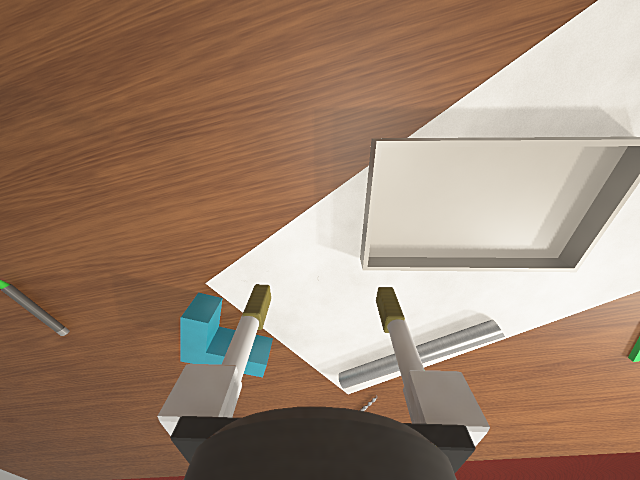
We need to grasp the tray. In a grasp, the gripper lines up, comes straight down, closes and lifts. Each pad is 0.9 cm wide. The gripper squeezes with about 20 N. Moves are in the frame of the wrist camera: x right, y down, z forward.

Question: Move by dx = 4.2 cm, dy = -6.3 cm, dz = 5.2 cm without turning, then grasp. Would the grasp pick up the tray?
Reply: Yes
